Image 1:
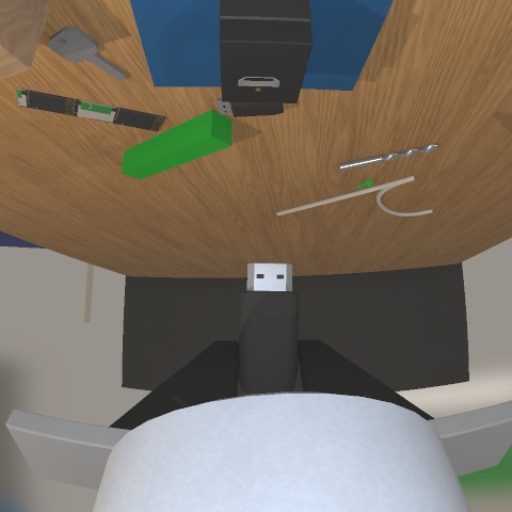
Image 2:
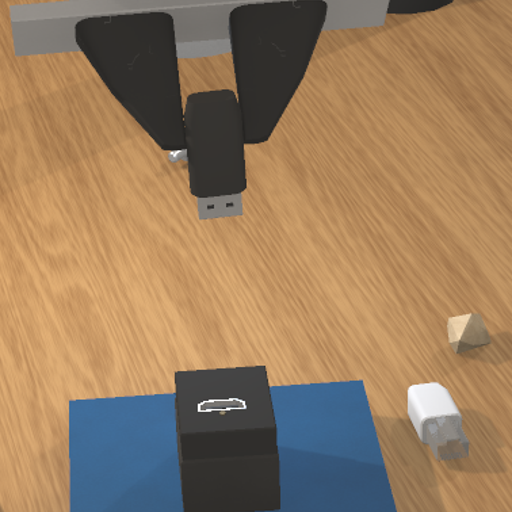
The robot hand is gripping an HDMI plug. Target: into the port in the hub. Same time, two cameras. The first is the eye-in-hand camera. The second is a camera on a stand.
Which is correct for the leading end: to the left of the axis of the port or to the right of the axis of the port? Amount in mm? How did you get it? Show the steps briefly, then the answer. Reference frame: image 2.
Leading end at [220, 214], port at [221, 404]
Gap along the axis ≈ 69.7 mm
Pushed straight in, it lands at [228, 398]
Its miss has a component of 6.9 px to the right
Scale that way ≈ 2.97 px/mm
Offset = 6.9 / 2.97 = 2.3 mm
Final answer: right, 2.3 mm
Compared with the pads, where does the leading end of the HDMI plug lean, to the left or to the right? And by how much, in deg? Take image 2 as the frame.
right, 2 degrees
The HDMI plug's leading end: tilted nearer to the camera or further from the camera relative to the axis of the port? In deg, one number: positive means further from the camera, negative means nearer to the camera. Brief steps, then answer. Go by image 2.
If it were straight, the HDMI plug would be seen about 63° from end-on
It's seen about 63° from end-on
Its rear end leans 63 - 63 = 0°
Final answer: 0
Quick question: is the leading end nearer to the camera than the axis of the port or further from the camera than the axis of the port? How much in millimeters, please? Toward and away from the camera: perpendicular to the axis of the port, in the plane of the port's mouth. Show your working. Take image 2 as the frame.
Image 2: leading end at [220, 214], port at [221, 404]
Image 1: leading end at [270, 263], port at [259, 81]
Let g be the gap along the axis, d the offset away from image 2's camera, and s the offset to the right in image 2
s ≈ 2.3 mm
In image 2 it looks 60.7 mm out along the axis: 0.84 g + 0.54 d = 60.7
In image 1 it looks 55.8 mm out along the axis: 0.83 g - 0.56 d + 0.07 s = 55.8
Solving: g = 69.7 mm, d = 4.0 mm
Final answer: further, 4.0 mm
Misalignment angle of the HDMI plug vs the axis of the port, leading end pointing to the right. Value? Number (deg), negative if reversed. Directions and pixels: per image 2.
2
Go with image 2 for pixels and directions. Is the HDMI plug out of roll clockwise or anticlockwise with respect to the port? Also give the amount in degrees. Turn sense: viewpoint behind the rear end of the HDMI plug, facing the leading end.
anticlockwise, 2 degrees
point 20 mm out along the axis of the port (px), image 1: [259, 127]
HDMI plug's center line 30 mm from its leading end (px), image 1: [267, 359]
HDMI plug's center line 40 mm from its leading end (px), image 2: [211, 99]
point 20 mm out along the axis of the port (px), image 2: [219, 354]
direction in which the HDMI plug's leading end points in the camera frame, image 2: [0.10, 0.86, 0.50]
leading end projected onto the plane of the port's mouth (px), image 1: [266, 76]
